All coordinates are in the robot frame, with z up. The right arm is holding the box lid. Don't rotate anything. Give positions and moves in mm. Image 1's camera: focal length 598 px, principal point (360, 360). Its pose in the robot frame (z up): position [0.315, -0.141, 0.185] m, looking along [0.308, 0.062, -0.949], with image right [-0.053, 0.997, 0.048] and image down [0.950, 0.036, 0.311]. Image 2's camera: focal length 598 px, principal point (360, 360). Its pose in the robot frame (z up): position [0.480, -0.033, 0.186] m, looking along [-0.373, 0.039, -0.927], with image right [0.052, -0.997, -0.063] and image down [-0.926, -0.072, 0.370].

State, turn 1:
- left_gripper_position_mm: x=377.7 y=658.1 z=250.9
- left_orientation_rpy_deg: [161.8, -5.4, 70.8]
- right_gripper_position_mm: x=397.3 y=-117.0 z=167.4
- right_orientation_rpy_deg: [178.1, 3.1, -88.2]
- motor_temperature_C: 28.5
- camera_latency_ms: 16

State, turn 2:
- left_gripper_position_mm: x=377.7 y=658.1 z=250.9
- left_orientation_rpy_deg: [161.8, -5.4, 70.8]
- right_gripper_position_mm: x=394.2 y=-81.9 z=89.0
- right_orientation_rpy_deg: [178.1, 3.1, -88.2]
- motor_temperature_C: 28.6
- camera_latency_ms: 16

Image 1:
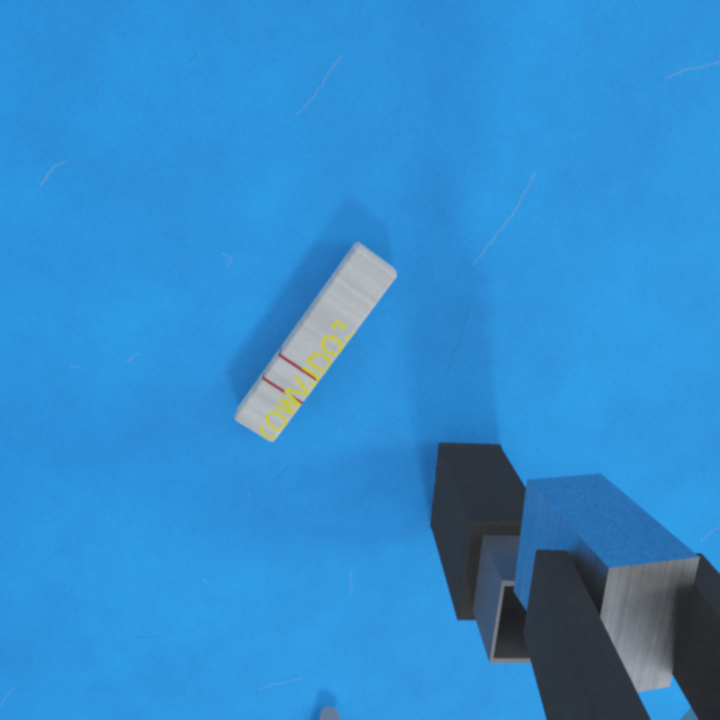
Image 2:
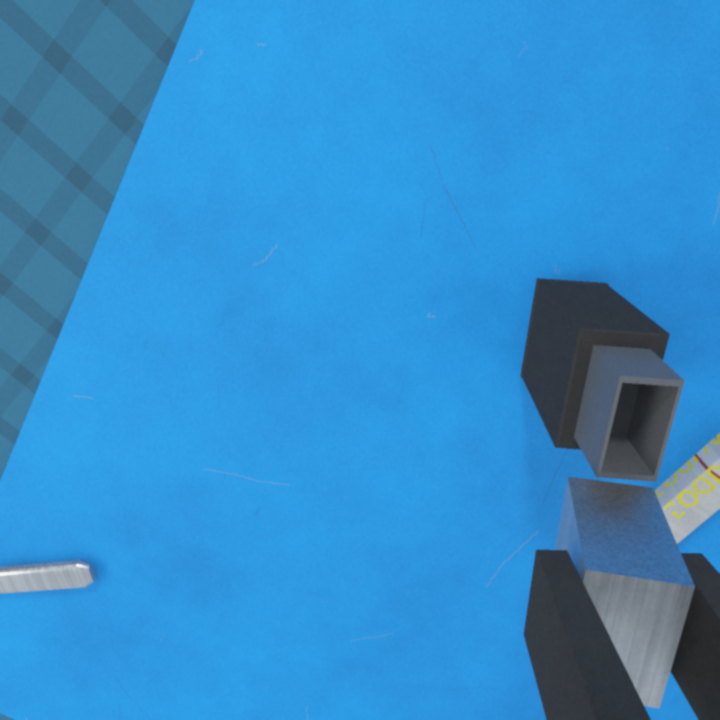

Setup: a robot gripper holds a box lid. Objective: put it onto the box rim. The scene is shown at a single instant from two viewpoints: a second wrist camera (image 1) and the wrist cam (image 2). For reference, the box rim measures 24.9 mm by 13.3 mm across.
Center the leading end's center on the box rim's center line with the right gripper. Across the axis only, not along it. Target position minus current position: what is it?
x=27.0 y=-3.7 z=0.0
